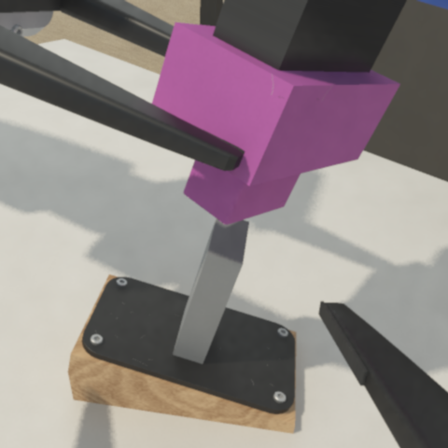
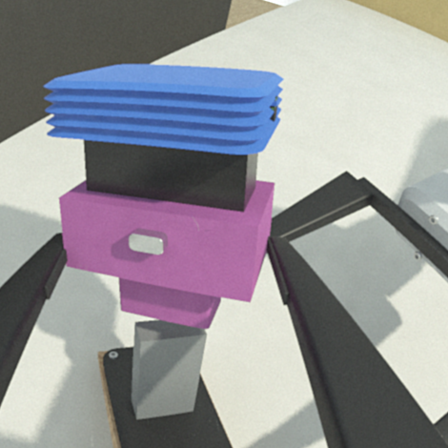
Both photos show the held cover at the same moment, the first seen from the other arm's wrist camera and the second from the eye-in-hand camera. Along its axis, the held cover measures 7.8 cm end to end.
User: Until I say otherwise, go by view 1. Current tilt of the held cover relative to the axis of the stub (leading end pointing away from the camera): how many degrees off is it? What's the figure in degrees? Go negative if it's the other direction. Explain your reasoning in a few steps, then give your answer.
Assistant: Leading end at (235, 200)
50 mm back along its center line: (310, 27)
If it were straight, that would be at (297, 25)
The difference has a component of 3.3 px further from the camera
At about 0.88 px/mm, that's 3.3 / 0.88 = 3.8 mm
Its tail end leans asin(3.8 / 50) = 4° that way, so its leading end points nearer to the camera
Answer: -4

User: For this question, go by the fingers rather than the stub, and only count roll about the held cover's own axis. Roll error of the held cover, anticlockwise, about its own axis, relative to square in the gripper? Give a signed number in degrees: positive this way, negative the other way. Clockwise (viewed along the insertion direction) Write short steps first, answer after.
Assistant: Across its leading end, its midline runs from (214, 185) to (257, 216)
Square in the fingers, that would run from (209, 187) to (261, 213)
So it's rolled about 17° clockwise
Answer: -17

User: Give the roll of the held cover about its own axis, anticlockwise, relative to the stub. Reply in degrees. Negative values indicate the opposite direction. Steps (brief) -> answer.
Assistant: Across its leading end, its midline runs from (214, 185) to (257, 216)
Matched to the stub, that would run from (207, 190) to (262, 210)
So it's rolled about 34° clockwise
Answer: -34

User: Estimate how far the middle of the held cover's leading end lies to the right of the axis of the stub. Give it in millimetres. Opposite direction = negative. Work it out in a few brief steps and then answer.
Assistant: Leading end at (235, 200), stub at (229, 236)
Gap along the axis ≈ 12.1 mm
Pushed straight on, it lands at (223, 232)
Its miss has a component of 6.8 px to the left
Scale that way ≈ 3.19 px/mm
Offset = 6.8 / 3.19 = 2.1 mm
Answer: -2.1

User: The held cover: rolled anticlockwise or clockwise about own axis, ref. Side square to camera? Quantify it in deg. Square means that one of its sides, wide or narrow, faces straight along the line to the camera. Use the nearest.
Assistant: clockwise, 28°

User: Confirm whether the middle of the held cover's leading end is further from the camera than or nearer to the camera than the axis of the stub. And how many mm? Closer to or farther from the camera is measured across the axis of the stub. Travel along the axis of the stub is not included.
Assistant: further, 1.2 mm

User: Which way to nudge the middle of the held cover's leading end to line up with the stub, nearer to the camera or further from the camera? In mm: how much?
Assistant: nearer, 1.2 mm
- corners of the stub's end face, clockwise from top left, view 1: (217, 212), (249, 221), (242, 264), (207, 253)
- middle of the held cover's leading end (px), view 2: (171, 306)
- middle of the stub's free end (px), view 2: (170, 328)
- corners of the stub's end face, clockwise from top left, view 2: (134, 321), (198, 315), (207, 334), (140, 341)
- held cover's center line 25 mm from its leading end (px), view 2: (171, 242)
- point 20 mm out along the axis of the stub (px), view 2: (175, 284)
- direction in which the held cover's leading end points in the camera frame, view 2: [-0.02, 0.91, 0.42]
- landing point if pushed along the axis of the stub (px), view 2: (168, 332)

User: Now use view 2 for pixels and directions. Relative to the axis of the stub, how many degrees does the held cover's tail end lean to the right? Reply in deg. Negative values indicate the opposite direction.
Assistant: -5

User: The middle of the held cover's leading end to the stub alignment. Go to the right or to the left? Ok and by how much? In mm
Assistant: right, 0.6 mm

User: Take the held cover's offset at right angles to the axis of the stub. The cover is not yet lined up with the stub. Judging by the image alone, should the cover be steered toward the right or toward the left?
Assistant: Toward the right

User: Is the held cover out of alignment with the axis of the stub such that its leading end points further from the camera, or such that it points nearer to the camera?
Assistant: nearer

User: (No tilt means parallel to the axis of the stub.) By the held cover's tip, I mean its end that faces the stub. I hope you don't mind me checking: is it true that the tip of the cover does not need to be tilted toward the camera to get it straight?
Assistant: Yes
